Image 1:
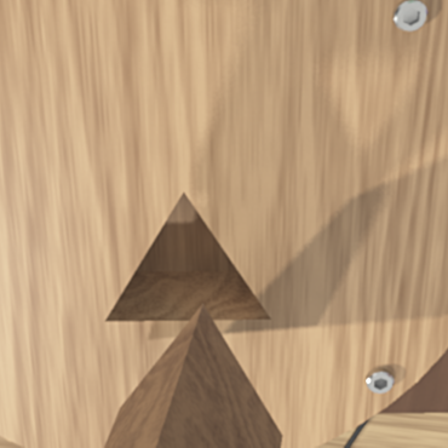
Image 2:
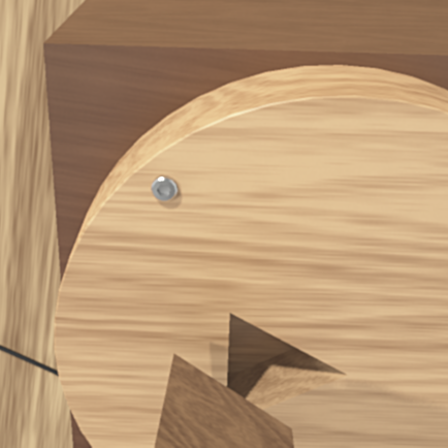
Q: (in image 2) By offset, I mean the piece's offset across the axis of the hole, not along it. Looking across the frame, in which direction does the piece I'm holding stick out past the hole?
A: To the left.
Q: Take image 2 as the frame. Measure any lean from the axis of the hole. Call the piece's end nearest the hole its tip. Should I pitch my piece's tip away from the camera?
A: No.
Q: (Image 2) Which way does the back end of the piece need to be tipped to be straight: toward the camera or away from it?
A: The back end needs to be tipped away from the camera.
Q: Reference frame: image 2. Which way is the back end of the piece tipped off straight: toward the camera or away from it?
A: The back end is tipped toward the camera.
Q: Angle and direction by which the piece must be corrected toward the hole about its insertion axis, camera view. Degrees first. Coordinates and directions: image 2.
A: 2° counterclockwise
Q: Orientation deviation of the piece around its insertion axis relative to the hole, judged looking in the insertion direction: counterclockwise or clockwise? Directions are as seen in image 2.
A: clockwise
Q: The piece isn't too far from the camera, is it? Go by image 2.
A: Yes, it is.
